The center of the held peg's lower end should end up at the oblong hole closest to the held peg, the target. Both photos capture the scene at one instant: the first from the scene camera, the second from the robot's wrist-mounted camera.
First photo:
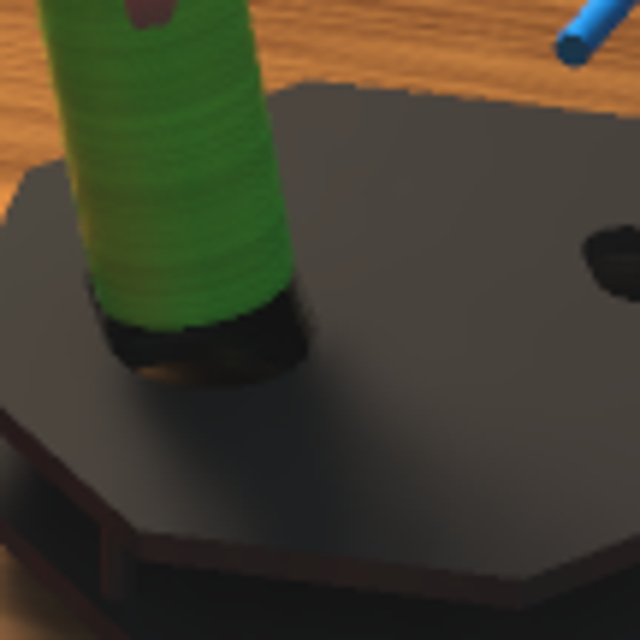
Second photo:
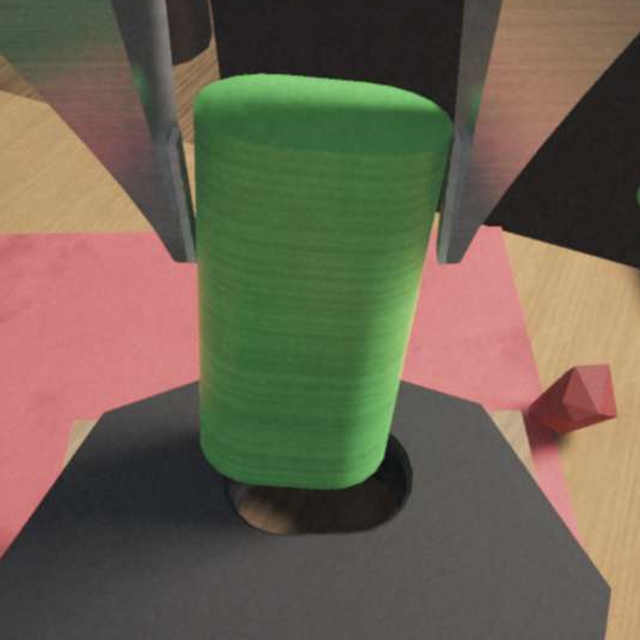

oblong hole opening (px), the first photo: [201, 303]
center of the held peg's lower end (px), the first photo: [189, 256]
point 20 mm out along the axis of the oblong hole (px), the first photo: [203, 179]
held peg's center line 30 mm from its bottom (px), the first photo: [151, 58]
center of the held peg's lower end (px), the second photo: [293, 436]
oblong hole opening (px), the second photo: [318, 473]
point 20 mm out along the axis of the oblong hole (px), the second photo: [316, 424]
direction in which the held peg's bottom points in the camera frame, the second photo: [-0.09, 0.78, 0.62]
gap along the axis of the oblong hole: 11.1 mm
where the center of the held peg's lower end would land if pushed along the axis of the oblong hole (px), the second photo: [295, 463]
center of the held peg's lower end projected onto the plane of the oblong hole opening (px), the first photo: [188, 325]
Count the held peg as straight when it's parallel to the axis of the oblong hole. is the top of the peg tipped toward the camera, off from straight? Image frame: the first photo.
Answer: no
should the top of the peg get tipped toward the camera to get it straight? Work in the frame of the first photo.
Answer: yes
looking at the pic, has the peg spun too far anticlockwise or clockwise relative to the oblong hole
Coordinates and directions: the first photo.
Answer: clockwise
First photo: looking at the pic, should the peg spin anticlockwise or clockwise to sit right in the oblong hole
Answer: anticlockwise
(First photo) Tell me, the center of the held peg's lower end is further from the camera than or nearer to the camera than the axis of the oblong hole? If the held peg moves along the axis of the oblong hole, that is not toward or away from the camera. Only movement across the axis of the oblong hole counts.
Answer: nearer
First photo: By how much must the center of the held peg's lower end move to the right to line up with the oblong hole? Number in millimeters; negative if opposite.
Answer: +1.8
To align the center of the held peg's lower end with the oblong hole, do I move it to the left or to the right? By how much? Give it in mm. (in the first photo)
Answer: right, 1.8 mm
